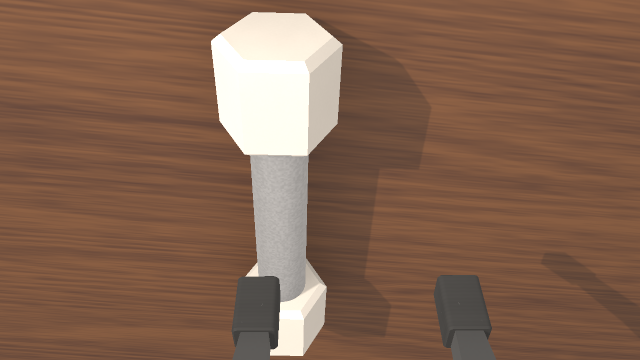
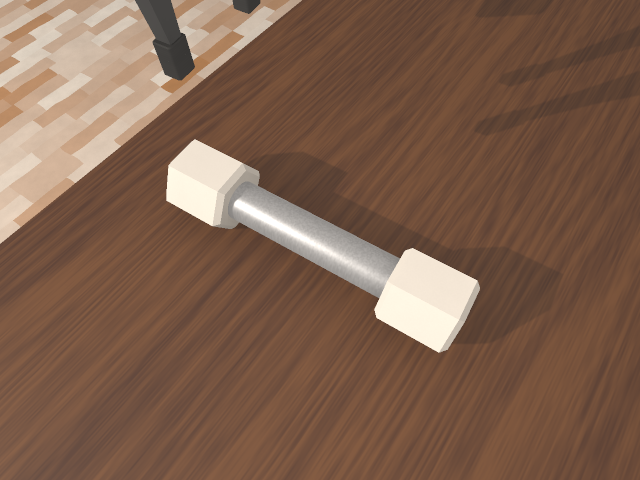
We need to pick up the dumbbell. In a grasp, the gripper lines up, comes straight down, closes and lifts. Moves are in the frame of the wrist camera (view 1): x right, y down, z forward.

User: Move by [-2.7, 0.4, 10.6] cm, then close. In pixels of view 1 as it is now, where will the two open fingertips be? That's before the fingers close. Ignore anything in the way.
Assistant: [236, 251] and [326, 250]

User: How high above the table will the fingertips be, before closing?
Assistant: 3.2 cm

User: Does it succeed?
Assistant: No.

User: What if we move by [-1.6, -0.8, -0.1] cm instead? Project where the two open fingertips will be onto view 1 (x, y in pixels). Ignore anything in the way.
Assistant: [219, 255] and [375, 254]

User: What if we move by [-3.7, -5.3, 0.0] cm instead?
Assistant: [141, 86] and [296, 85]

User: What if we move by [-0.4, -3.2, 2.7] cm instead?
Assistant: [273, 167] and [404, 167]

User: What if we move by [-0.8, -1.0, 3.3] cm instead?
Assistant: [262, 235] and [389, 234]

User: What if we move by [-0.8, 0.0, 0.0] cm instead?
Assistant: [250, 286] and [405, 285]
